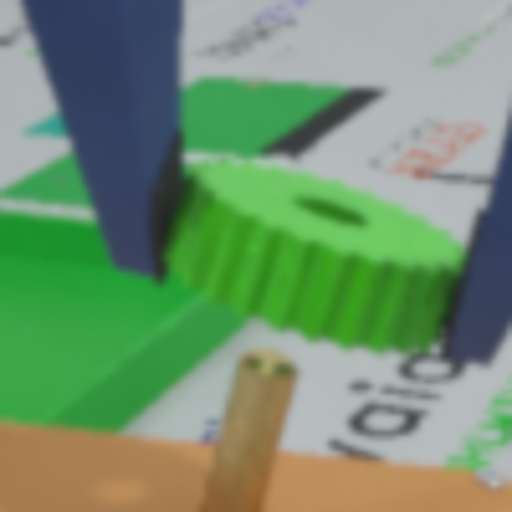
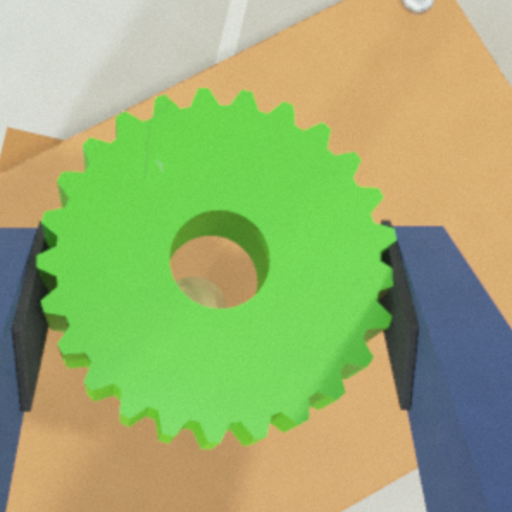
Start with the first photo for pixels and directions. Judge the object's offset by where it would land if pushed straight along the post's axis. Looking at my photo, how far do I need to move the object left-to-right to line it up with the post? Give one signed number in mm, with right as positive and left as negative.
-2 mm
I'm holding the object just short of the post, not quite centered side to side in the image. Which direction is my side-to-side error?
Rightward.
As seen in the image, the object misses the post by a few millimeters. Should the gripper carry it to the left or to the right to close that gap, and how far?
To the left, 2 mm
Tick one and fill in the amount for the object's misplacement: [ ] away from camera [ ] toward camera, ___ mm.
Away from camera, 1 mm
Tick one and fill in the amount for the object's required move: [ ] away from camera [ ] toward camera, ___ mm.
Toward camera, 1 mm
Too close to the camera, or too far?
Too far.
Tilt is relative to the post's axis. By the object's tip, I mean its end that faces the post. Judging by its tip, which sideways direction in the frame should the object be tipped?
Right
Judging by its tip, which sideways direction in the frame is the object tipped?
Left
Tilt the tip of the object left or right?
Right
